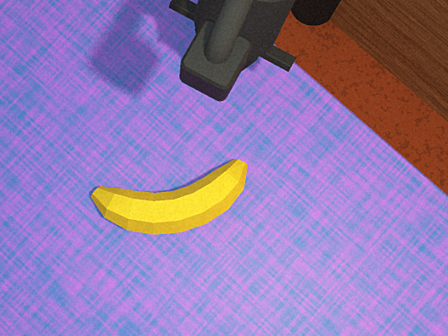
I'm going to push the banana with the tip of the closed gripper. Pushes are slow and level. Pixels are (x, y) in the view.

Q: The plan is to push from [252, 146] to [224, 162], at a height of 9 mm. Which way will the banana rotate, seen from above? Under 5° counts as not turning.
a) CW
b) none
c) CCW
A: b
